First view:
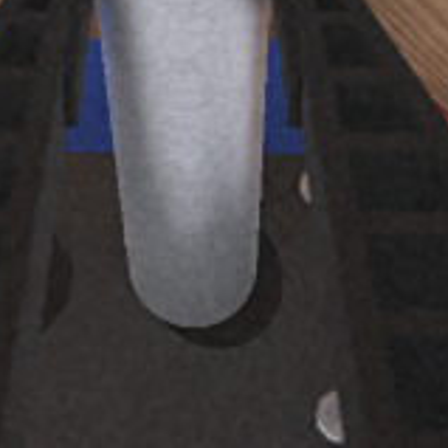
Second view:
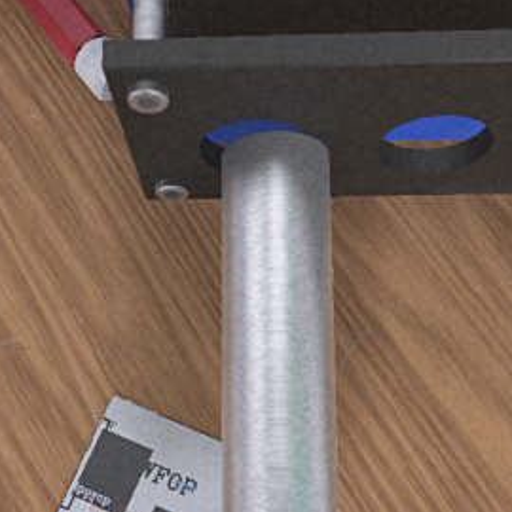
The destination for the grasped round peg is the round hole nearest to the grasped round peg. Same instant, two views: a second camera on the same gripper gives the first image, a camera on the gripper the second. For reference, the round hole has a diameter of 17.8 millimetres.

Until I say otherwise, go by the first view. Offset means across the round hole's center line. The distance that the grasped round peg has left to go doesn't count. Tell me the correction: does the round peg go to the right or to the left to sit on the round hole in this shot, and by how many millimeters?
To the right, 3.2 millimeters
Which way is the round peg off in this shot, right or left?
It's off to the left.
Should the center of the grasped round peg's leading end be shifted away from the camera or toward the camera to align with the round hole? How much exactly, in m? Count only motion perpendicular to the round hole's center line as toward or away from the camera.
toward, 0.0020 m
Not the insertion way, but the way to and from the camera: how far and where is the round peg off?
2.0 mm too far from the camera
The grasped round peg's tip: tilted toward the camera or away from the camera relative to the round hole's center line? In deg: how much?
toward, 1 degree
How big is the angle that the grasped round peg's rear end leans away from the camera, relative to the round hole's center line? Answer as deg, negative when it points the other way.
+1
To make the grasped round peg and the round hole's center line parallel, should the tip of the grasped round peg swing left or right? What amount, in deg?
left, 1 degree
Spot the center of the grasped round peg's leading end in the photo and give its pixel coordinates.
(192, 259)
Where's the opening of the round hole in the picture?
(216, 276)
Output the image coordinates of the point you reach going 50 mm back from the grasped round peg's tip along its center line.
(185, 71)
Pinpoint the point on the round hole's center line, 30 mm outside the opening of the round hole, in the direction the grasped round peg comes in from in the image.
(218, 181)
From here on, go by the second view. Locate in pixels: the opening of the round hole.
(255, 150)
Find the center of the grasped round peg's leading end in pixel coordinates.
(275, 158)
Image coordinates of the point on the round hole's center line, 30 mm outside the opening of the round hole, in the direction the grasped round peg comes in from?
(255, 331)
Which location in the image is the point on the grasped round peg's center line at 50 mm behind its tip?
(279, 469)
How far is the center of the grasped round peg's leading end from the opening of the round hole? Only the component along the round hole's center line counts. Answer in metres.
0.0003 m
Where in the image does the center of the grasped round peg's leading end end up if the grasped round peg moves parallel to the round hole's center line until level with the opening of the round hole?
(275, 156)
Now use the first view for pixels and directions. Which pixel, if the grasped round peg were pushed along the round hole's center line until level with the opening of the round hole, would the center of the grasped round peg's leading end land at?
(192, 260)
